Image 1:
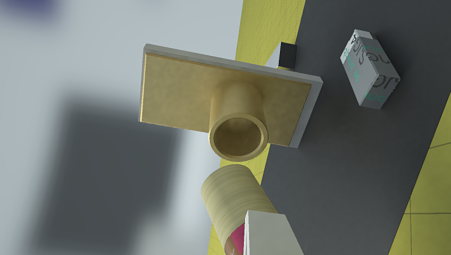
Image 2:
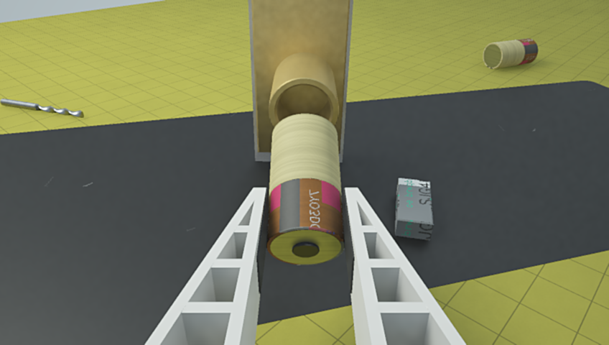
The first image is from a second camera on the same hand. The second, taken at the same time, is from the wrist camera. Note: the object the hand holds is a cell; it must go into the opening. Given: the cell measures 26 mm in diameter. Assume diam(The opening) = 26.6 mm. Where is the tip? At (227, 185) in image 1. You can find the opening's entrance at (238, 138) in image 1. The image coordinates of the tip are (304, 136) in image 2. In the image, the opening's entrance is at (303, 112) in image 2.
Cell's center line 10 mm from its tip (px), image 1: (235, 200)
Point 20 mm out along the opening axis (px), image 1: (239, 160)
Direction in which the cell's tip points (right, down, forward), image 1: [-0.36, -0.55, 0.76]
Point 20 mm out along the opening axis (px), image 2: (303, 129)
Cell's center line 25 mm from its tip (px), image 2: (305, 187)
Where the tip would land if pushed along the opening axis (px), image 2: (304, 98)
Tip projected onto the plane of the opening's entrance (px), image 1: (226, 136)

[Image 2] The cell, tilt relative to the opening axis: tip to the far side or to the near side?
Near side

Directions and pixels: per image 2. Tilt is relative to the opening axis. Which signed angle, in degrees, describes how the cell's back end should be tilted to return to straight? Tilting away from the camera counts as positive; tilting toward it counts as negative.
-21°

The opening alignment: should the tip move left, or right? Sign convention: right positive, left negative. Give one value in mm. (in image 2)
-0.5

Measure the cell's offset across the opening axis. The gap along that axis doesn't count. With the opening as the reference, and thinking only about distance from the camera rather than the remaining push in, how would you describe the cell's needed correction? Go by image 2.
Further from the camera

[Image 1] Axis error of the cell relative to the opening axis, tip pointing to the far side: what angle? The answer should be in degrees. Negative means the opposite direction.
-4

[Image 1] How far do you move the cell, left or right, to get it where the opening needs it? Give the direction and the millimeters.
6.5 mm right

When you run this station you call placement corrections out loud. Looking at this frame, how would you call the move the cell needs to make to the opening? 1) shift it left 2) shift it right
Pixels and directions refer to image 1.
2
